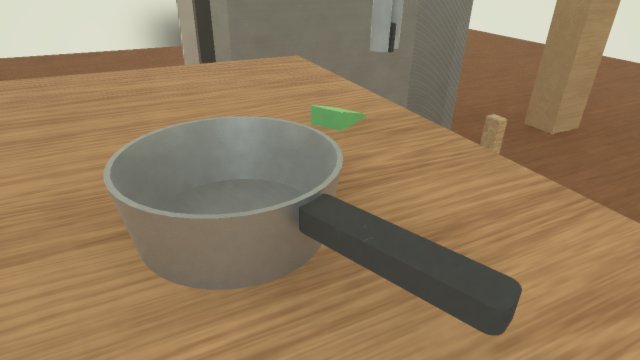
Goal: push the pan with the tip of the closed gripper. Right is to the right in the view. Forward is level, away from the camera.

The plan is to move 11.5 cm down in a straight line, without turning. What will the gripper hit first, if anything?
The table
